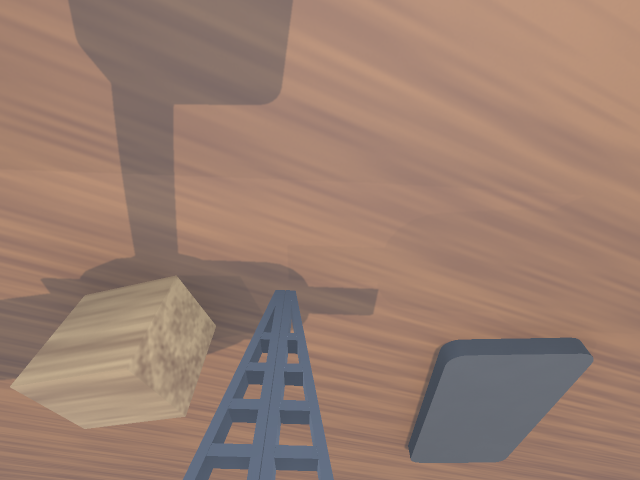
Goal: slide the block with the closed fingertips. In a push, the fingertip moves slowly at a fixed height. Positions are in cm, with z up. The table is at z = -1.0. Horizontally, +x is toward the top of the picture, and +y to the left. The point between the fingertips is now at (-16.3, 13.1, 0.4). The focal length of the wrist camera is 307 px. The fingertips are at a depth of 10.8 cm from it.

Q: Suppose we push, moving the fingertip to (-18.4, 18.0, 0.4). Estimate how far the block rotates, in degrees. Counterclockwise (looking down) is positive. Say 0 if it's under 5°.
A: 0

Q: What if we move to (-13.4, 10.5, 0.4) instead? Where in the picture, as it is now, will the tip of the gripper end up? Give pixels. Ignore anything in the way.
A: (367, 231)

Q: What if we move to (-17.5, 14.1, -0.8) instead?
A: (266, 293)
